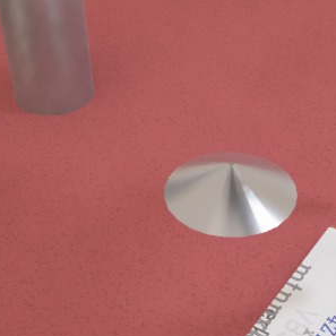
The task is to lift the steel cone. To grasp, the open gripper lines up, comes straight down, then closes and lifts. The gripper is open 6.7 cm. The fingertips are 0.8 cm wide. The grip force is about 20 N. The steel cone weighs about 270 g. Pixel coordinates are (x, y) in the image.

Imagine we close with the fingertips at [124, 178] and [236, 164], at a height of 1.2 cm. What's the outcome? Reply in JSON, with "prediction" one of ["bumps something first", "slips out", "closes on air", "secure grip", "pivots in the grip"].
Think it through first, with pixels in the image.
Way in: a finger hits the steel cone at [239, 162].
Answer: {"prediction": "bumps something first"}
